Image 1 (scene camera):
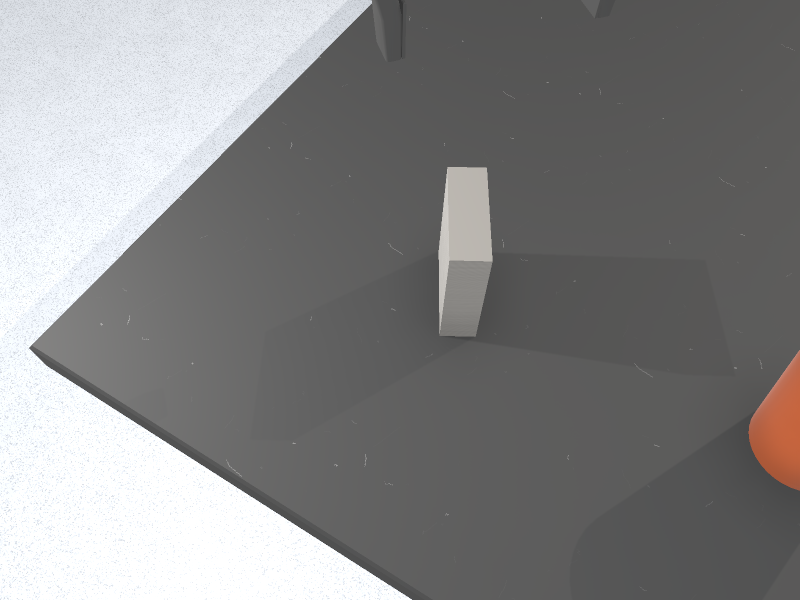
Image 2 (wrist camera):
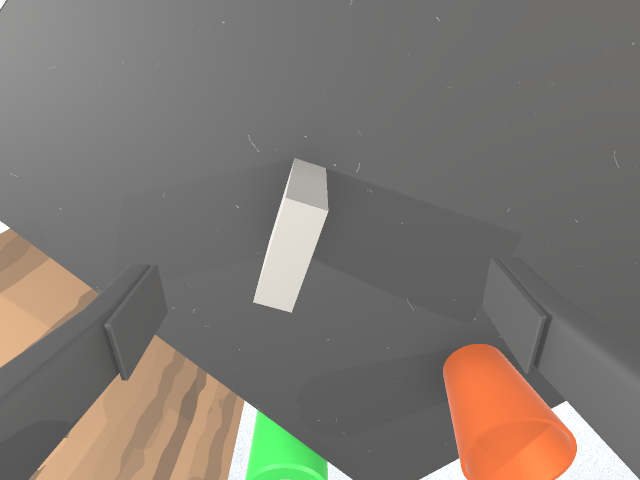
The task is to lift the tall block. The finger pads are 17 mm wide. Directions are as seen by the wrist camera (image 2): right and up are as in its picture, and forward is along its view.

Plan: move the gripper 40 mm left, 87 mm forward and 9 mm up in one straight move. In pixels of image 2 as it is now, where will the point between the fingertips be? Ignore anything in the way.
[247, 250]

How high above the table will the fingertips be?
95 mm

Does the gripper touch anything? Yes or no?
No
